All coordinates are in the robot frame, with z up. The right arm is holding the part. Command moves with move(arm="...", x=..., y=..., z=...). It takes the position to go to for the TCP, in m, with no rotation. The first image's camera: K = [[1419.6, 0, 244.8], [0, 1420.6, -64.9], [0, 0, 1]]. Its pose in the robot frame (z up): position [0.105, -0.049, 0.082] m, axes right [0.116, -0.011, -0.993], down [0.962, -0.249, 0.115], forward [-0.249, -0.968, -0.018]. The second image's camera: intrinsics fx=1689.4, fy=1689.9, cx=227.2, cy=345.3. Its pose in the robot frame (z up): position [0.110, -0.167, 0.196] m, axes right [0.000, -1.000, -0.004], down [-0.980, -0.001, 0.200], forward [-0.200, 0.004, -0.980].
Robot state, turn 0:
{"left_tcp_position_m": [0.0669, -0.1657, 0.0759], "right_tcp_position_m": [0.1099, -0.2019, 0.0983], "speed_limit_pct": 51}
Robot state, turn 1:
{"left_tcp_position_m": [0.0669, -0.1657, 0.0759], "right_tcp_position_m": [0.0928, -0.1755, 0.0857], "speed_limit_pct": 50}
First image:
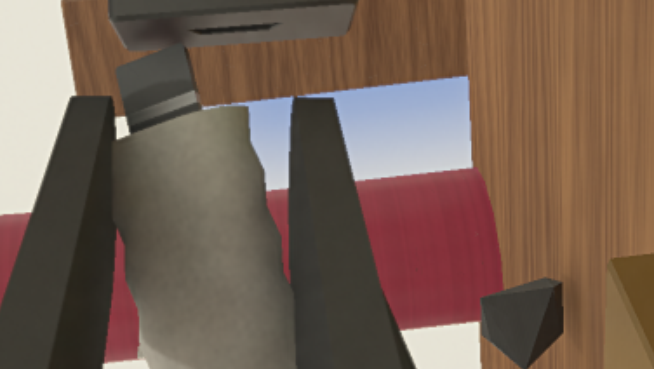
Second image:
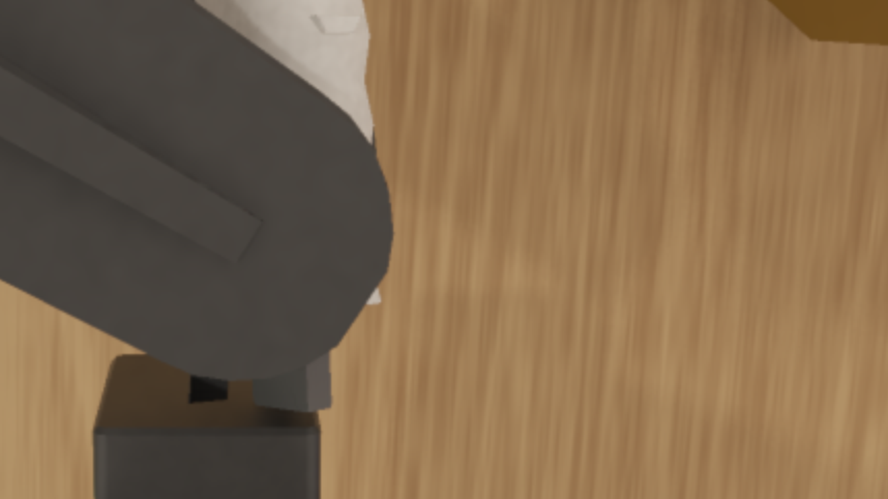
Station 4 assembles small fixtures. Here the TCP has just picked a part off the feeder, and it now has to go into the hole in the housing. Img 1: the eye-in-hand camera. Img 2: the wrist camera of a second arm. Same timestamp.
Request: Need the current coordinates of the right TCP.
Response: [0.0928, -0.1755, 0.0857]
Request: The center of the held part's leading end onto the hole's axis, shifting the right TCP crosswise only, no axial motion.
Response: move(arm="right", x=0.0931, y=-0.1697, z=0.0785)
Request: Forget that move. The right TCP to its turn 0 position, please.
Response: move(arm="right", x=0.1099, y=-0.2019, z=0.0983)
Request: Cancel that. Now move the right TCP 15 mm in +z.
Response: move(arm="right", x=0.0928, y=-0.1755, z=0.1007)
